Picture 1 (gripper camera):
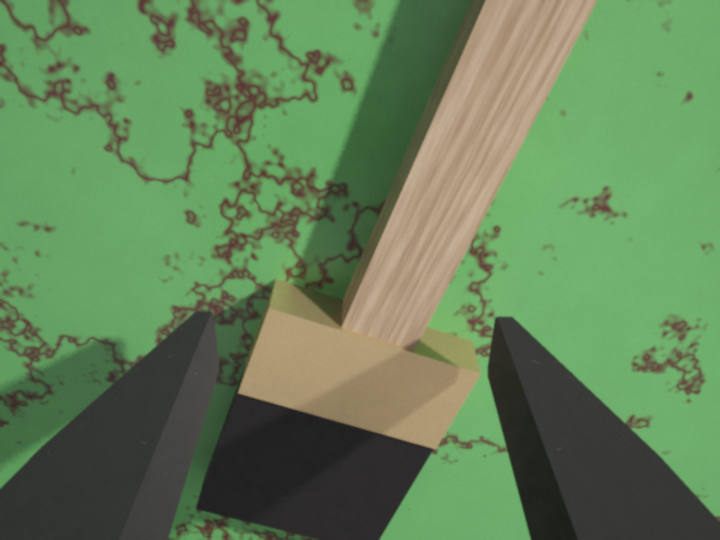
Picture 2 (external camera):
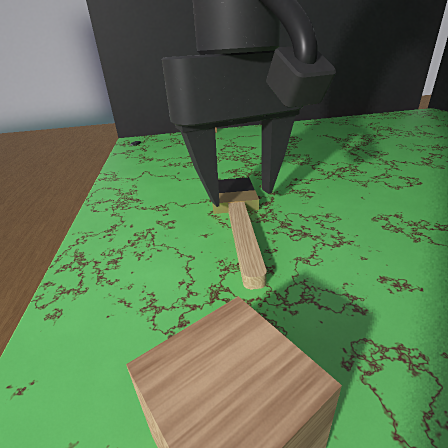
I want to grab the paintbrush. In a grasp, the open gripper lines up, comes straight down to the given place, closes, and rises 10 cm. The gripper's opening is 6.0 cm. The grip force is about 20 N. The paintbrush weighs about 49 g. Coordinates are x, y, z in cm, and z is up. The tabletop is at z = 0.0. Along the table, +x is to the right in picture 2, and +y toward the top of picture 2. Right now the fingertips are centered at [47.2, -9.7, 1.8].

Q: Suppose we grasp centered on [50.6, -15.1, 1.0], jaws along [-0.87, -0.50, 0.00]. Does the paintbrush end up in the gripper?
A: No
